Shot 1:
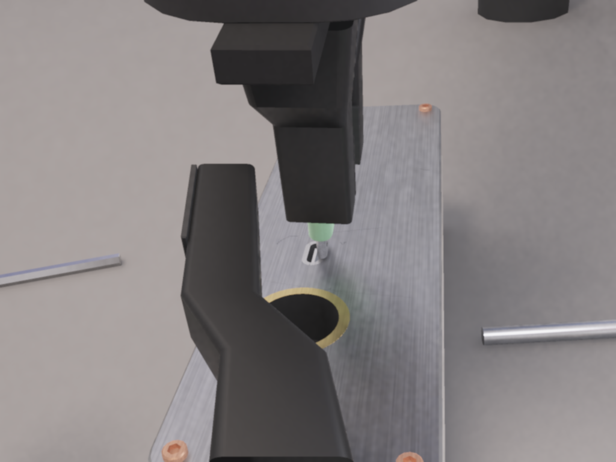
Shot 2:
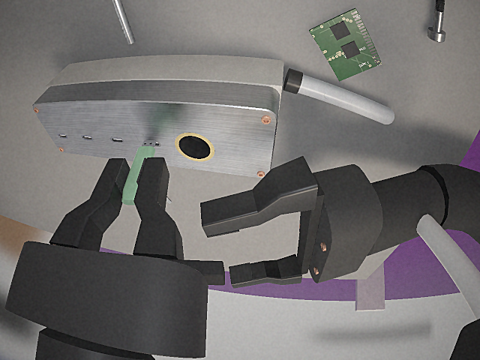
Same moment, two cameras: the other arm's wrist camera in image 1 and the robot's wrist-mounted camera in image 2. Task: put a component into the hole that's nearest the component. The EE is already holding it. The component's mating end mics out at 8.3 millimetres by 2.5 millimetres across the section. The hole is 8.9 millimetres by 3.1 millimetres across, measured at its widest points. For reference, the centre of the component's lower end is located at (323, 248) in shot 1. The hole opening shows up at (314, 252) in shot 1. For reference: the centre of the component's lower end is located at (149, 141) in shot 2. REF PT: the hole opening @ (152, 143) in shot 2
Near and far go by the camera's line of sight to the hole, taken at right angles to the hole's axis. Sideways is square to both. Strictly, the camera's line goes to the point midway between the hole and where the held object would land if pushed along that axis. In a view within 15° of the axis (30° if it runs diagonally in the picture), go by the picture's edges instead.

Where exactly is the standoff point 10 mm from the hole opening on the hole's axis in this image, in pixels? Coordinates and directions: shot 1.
(310, 219)
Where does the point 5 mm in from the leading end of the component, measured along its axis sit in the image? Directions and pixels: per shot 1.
(322, 233)
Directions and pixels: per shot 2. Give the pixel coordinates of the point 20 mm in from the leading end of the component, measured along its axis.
(141, 166)
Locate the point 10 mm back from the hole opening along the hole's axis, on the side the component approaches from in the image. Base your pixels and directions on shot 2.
(146, 155)
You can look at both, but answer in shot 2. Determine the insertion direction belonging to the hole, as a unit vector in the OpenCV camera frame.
[0.17, -0.80, 0.58]
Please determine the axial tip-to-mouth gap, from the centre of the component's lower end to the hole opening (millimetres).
0.8
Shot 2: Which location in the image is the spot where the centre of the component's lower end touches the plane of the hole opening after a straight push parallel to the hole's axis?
(150, 140)
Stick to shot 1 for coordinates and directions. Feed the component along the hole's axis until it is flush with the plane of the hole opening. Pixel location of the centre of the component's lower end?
(324, 250)
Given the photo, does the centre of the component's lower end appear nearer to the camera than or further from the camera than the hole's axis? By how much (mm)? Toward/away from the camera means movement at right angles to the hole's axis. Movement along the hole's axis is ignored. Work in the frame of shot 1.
0.4 mm further
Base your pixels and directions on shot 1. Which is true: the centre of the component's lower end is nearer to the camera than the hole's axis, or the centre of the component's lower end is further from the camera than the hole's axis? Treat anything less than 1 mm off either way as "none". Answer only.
none
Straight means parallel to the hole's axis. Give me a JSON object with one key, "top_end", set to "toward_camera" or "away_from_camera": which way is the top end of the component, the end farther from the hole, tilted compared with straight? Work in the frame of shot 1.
{"top_end": "toward_camera"}
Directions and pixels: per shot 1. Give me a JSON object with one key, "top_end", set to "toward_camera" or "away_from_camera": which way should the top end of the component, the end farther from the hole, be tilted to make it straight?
{"top_end": "away_from_camera"}
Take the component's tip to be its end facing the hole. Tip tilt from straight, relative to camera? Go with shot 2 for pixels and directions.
8° away from the camera.
